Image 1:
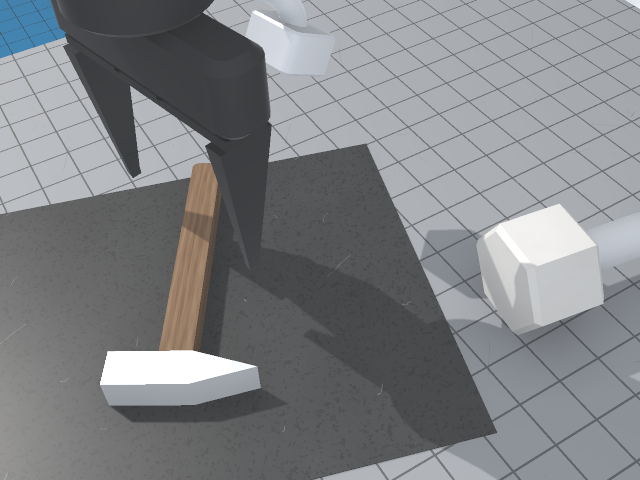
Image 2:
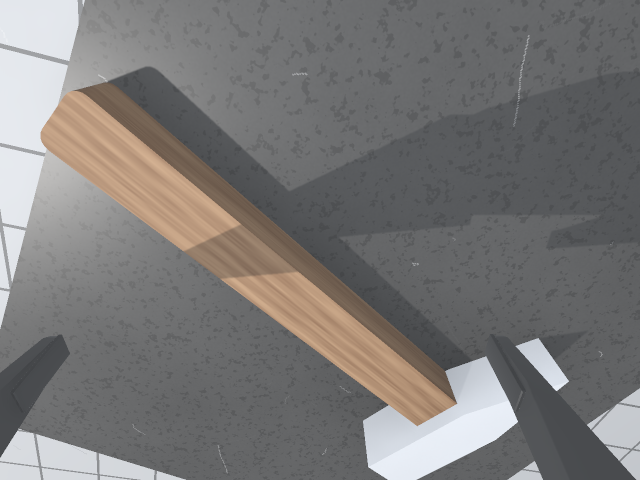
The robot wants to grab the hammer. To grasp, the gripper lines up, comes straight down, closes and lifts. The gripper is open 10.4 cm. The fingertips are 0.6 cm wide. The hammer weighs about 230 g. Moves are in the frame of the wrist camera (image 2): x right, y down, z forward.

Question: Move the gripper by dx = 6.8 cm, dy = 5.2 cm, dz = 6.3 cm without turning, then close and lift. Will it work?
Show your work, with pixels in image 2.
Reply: Open fingertips: [332, 428] and [583, 427]
Their height above the table: 0.8 cm
Way in: clear.
The fingers overlap it by 1.2 cm from their tips.
Width at the pads: 2.7 cm
Once gripped, the pads press on it about 20° from head-on.
Weight: about 230 g
Center of mass: [428, 406], 1.6 cm horizontally from the middle of where it's gripped
The pads can hold that.
Answer: Yes.
